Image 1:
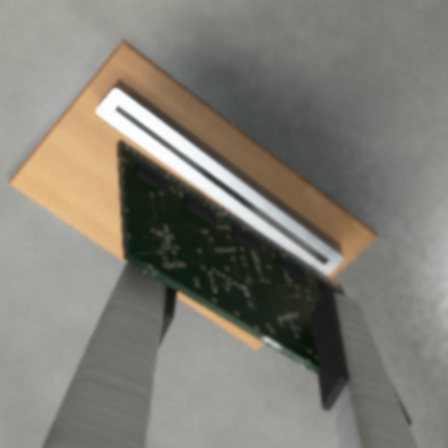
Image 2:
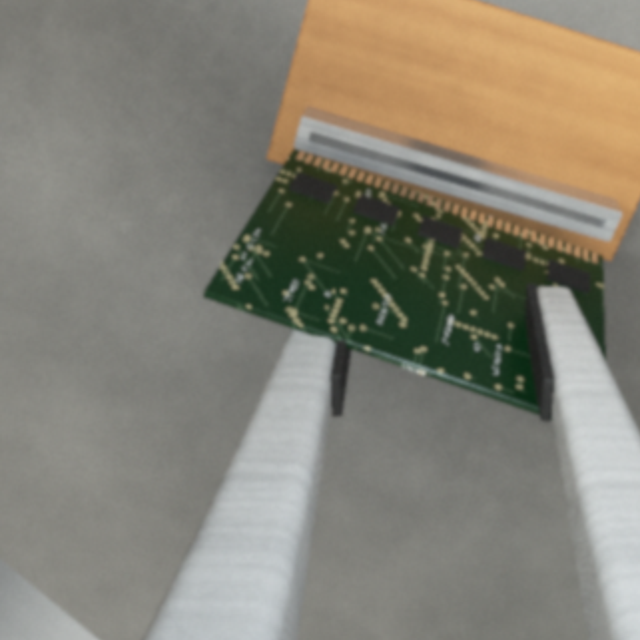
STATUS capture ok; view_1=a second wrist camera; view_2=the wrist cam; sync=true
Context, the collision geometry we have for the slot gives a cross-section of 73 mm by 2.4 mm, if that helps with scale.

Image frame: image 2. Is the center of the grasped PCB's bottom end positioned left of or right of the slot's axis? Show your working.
Leading end at (447,203), slot at (459,180)
Gap along the axis ≈ 12.9 mm
Pushed straight in, it lands at (447,178)
Its miss has a component of 11.7 px left
Scale that way ≈ 4.26 px/mm
Offset = 11.7 / 4.26 = 2.7 mm
=> left

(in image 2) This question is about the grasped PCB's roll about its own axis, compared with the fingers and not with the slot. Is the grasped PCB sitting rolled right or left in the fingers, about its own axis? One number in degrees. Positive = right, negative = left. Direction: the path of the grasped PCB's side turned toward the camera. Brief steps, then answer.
Across its leading end, its midline runs from (299,152) to (595,255)
Square in the fingers, that would run from (296,189) to (606,219)
So it's rolled about 16° right
=> 16

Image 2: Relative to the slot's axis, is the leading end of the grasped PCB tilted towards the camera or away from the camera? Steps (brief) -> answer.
Leading end at (447,203)
50 mm back along its center line: (405,357)
If it were straight, that would be at (444,339)
The difference has a component of 21.0 px away from the camera
At about 4.88 px/mm, that's 21.0 / 4.88 = 4.3 mm
Its back end leans asin(4.3 / 50) = 5° that way, so its leading end points towards the camera
=> towards

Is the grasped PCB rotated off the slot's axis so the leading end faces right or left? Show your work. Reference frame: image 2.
Leading end at (447,203)
50 mm back along its center line: (405,357)
If it were straight, that would be at (444,339)
The difference has a component of 39.4 px left
At about 5.89 px/mm, that's 39.4 / 5.89 = 6.7 mm
Its back end leans asin(6.7 / 50) = 8° that way, so its leading end points right
=> right
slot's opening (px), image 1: (225,188)
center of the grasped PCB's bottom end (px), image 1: (235,218)
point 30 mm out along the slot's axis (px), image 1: (225,250)
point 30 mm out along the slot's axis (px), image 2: (459,244)
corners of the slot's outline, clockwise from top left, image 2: (314,132), (603,219), (599,227), (311,141)
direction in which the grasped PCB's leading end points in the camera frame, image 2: [0.18, -0.46, 0.87]
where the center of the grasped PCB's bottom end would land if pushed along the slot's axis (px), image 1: (234,193)
